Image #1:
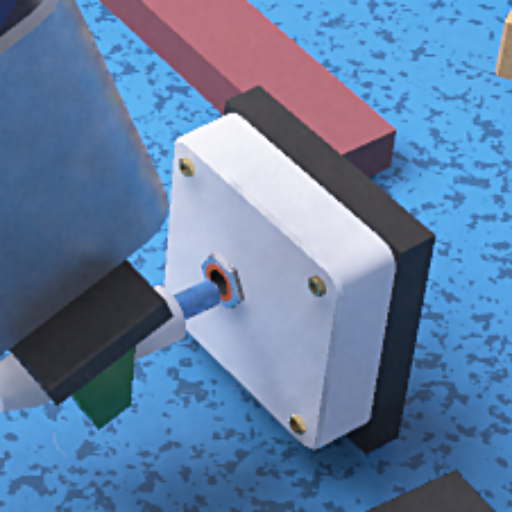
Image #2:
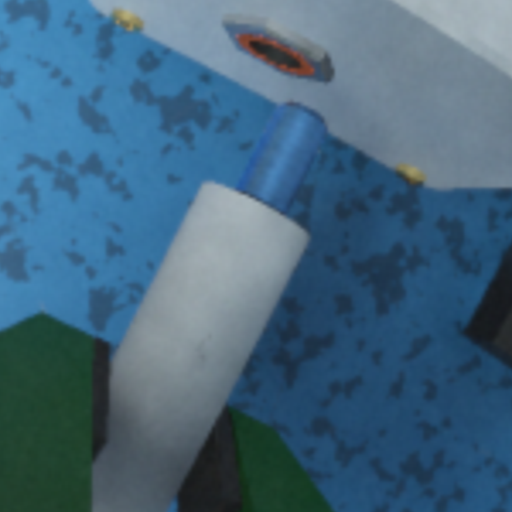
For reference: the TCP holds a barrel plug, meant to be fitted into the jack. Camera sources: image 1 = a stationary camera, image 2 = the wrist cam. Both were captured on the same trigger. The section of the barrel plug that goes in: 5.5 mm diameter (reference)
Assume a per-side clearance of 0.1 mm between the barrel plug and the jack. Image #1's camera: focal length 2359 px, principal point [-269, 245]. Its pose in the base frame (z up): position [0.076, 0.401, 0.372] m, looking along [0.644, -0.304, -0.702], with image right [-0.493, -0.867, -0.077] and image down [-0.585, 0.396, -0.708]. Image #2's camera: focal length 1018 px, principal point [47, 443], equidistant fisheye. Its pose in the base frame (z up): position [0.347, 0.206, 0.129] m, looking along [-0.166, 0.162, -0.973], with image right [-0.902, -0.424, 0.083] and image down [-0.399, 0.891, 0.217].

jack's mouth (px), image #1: [219, 282]
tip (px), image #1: [215, 291]
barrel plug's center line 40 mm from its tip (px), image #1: [42, 371]
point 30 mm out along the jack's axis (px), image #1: [95, 344]
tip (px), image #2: [306, 111]
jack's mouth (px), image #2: [275, 54]
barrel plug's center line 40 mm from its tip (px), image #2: [117, 479]
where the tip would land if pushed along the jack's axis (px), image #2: [325, 70]
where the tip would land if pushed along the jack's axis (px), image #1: [234, 281]

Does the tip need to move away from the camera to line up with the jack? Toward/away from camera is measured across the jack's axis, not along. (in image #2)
yes

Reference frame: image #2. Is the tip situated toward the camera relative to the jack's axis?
yes

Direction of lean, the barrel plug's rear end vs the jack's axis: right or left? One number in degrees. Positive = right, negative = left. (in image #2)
-2

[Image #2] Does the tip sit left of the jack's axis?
no

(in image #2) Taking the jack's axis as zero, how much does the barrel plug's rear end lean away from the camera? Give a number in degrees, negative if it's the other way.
0
